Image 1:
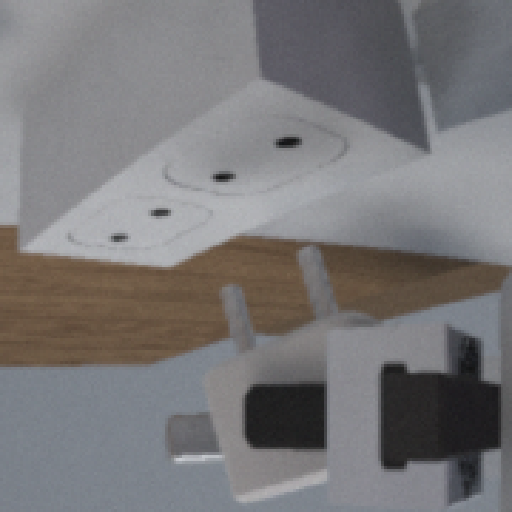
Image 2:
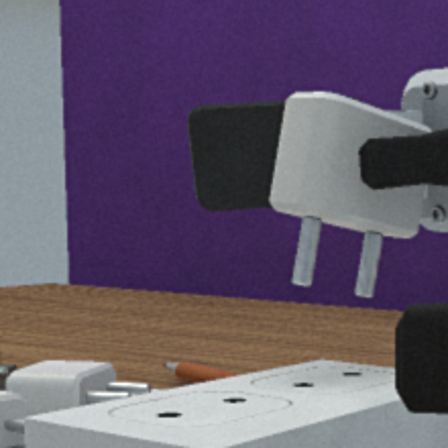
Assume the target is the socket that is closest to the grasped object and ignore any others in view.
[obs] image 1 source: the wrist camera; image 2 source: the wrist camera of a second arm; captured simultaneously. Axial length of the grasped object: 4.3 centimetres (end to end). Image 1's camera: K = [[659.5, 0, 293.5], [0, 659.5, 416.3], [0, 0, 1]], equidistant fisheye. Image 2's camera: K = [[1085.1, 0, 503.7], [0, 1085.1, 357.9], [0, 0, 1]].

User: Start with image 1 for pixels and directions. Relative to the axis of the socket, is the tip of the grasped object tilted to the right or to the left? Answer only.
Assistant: left
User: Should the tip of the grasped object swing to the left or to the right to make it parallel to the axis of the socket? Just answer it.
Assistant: right
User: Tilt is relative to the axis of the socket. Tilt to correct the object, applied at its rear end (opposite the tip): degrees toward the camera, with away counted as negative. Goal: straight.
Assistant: -5°
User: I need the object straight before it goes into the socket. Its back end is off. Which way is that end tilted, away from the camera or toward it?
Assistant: Toward the camera.
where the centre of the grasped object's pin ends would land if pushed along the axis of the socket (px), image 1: [257, 169]
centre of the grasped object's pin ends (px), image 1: [267, 269]
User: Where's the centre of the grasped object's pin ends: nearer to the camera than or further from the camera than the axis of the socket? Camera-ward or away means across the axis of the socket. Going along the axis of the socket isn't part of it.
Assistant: further
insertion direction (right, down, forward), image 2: [-0.03, 0.99, 0.15]
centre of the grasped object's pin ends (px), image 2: [333, 290]
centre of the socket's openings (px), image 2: [328, 379]
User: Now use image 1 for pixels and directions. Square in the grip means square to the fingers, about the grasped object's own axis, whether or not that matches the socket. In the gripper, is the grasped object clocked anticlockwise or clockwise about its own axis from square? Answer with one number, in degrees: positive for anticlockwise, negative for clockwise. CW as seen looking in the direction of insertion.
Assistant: 0
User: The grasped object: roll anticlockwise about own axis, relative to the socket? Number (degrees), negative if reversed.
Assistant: -14
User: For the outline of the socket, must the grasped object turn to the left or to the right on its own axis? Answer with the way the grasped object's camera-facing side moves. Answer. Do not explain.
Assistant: left
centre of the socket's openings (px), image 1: [254, 160]
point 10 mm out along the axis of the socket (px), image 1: [258, 206]
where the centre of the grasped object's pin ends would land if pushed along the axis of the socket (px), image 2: [333, 382]
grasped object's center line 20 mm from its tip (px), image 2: [347, 206]
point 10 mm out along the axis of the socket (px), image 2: [328, 338]
